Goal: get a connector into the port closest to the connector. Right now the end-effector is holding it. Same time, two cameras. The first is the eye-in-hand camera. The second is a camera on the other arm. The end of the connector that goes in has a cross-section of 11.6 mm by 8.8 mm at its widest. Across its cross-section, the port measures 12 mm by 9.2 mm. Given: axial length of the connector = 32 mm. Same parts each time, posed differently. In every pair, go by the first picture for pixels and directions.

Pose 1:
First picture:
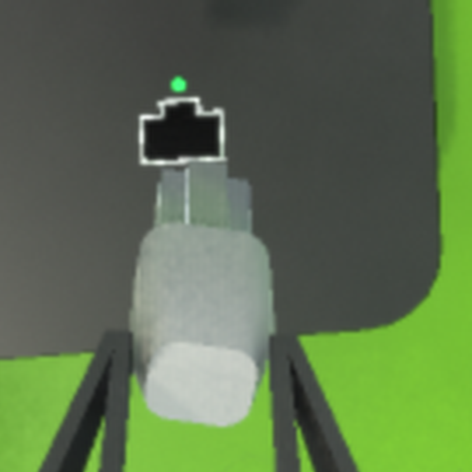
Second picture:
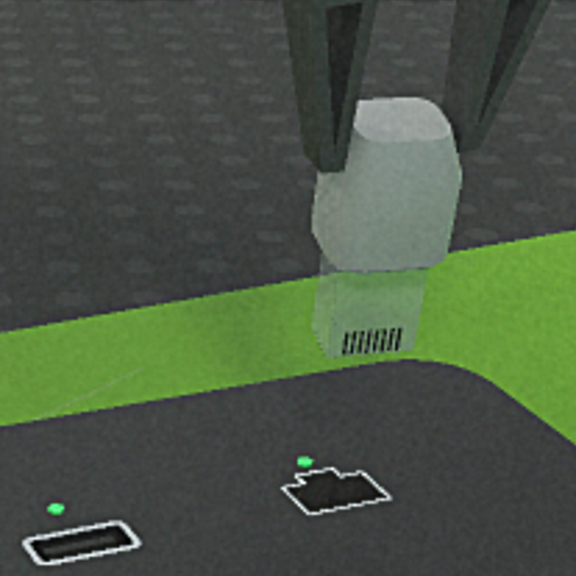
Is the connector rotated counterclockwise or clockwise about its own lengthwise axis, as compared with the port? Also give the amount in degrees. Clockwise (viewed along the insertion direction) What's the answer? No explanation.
Clockwise, 12 degrees
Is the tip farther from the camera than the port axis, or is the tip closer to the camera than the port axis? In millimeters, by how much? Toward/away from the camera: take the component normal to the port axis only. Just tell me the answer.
Closer, 0.9 mm
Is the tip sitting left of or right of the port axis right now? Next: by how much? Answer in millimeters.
Right, 1.9 mm

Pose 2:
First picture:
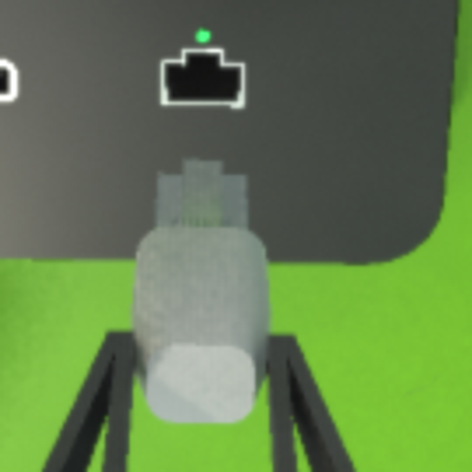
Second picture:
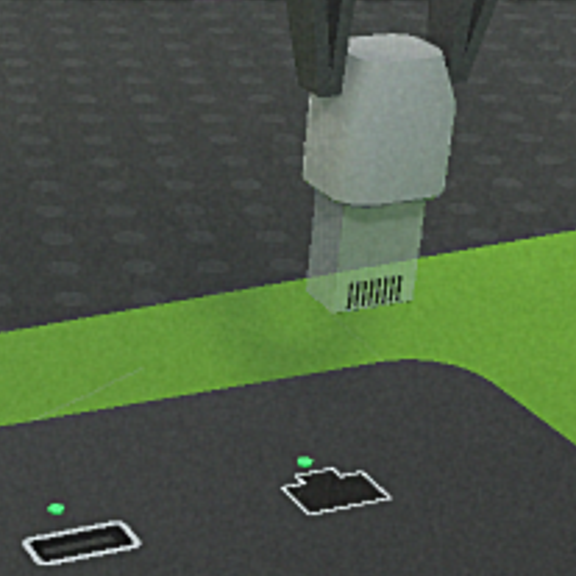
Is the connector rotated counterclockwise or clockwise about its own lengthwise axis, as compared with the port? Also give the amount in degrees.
0 degrees
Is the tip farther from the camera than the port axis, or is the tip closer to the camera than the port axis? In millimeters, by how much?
0.0 mm
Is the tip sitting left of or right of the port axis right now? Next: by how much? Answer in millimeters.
0.0 mm
